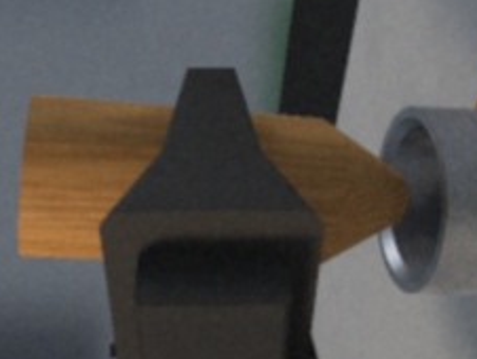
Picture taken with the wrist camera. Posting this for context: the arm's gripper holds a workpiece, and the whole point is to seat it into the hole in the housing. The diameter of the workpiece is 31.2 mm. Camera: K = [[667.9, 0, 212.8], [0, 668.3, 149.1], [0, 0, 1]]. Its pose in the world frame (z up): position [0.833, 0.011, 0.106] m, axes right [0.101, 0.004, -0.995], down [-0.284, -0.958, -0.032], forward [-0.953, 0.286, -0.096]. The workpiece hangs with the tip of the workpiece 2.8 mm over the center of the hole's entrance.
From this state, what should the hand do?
Swing the workpiece's tail end 5.5° away from the camera, pivoting on its leading end. Move the workpiece 1.4 mm away from the camera. Then guide it straight in.
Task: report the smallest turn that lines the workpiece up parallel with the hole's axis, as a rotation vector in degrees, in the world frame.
[1, -6, 0]
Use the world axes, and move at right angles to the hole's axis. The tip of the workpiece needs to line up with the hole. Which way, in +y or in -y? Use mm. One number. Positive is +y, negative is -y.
+0.1
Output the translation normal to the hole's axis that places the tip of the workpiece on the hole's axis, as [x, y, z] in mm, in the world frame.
[-1.4, 0.1, 0.0]
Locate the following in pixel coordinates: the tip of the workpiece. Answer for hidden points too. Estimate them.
(396, 197)
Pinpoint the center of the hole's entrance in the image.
(406, 198)
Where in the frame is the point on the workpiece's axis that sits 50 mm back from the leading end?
(165, 183)
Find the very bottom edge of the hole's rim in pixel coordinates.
(405, 272)
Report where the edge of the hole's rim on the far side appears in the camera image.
(381, 198)
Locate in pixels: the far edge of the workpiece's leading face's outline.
(385, 197)
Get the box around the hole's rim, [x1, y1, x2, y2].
[381, 126, 437, 272]
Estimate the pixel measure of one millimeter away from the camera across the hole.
1.8
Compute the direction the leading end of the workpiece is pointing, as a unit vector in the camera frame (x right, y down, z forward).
[0.98, 0.07, 0.19]
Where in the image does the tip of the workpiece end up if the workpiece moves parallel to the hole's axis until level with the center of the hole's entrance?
(408, 197)
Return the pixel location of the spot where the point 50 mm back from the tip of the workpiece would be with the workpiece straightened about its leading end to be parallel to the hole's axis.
(163, 191)
